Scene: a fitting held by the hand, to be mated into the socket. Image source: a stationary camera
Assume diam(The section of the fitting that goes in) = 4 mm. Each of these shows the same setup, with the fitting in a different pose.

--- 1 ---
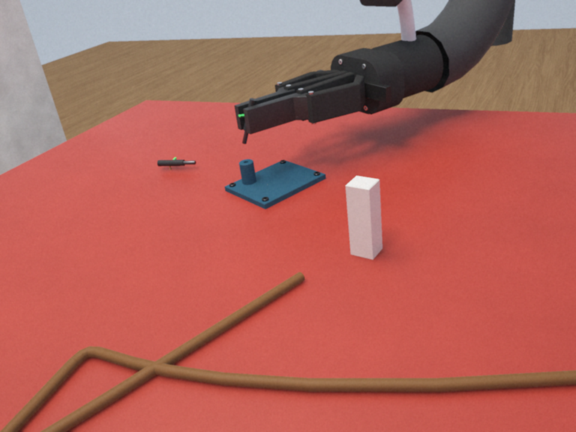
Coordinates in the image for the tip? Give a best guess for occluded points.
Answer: (244, 143)
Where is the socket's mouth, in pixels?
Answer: (246, 161)
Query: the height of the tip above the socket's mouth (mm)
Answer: 16.9 mm

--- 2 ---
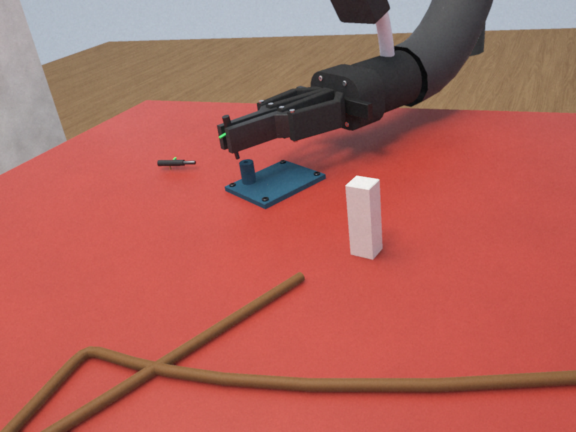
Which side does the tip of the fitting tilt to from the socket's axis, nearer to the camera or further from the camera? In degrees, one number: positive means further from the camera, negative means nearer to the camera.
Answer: 5
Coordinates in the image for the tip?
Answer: (237, 158)
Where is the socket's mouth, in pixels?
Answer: (246, 161)
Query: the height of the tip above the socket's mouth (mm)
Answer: 7.6 mm

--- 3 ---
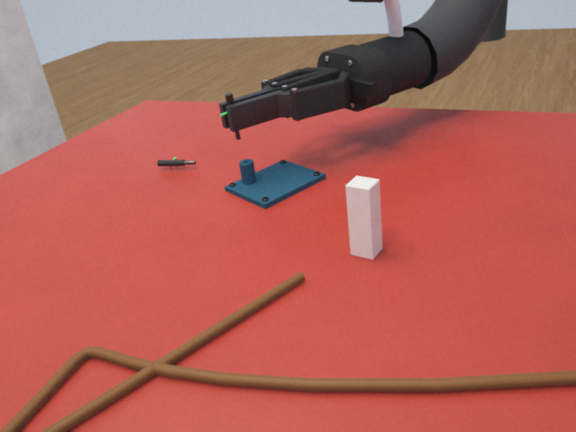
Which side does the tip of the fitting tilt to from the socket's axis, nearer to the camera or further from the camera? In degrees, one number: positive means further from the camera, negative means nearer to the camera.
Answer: 1
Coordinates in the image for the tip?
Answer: (238, 139)
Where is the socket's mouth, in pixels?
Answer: (246, 161)
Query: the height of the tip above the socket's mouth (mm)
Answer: 22.8 mm

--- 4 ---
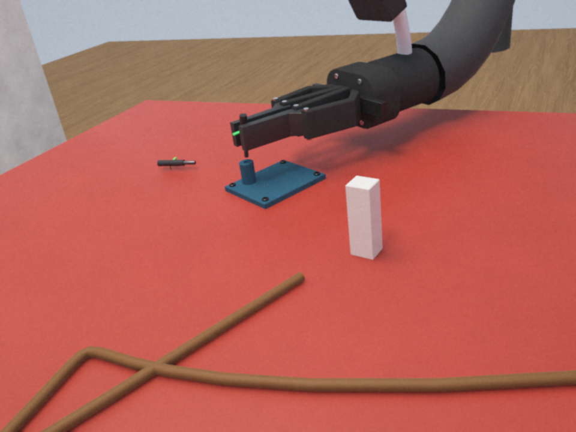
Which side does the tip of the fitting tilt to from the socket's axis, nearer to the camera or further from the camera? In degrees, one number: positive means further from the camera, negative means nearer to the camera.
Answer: 9
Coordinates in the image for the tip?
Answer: (246, 156)
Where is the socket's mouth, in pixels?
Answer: (246, 161)
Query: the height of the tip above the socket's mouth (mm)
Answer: 5.8 mm

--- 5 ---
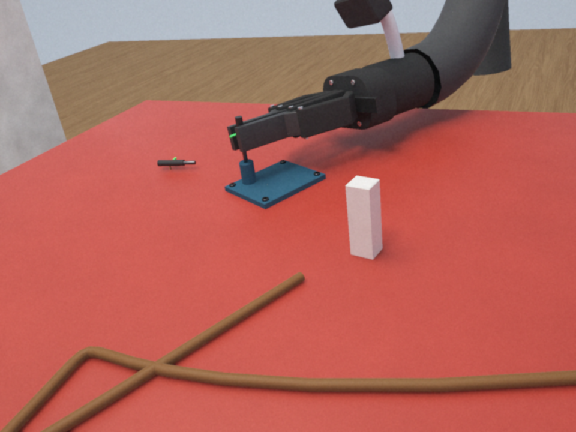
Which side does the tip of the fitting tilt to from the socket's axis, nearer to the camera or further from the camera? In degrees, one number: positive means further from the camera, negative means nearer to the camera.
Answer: 0
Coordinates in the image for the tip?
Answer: (245, 160)
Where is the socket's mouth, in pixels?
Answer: (246, 161)
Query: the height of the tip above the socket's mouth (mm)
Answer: 1.5 mm

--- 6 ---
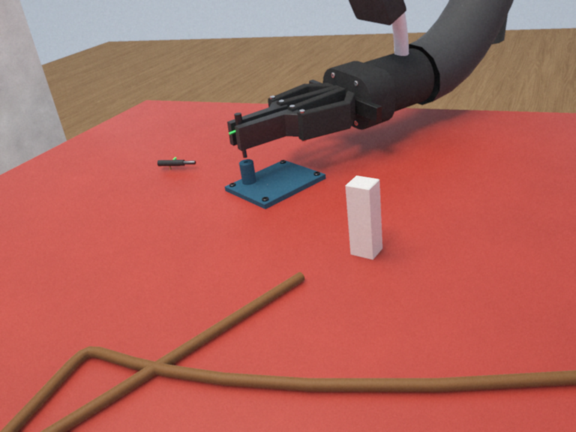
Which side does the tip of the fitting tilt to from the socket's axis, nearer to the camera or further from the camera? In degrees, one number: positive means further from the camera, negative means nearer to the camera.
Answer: 0
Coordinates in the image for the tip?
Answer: (245, 157)
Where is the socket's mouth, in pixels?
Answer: (246, 161)
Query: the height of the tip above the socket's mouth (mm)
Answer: 4.4 mm

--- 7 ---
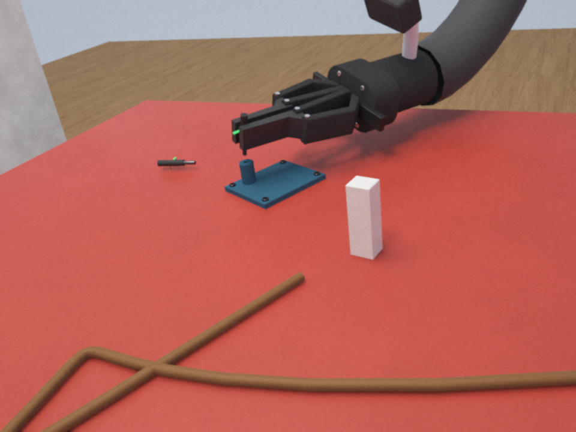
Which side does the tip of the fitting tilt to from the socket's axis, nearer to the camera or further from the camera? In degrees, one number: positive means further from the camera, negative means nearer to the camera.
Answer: 13
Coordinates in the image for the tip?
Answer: (244, 154)
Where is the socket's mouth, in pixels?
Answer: (246, 161)
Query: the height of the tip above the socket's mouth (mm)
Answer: 6.5 mm

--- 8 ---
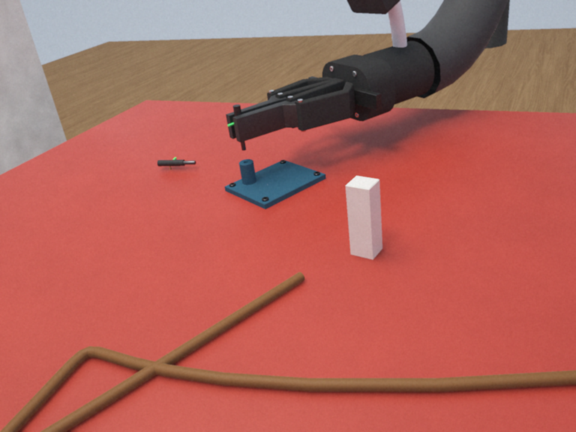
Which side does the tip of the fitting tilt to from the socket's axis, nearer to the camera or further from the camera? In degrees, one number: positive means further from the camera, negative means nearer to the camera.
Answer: 0
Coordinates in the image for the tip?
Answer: (244, 149)
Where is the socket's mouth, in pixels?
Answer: (246, 161)
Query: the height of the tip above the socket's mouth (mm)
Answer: 11.5 mm
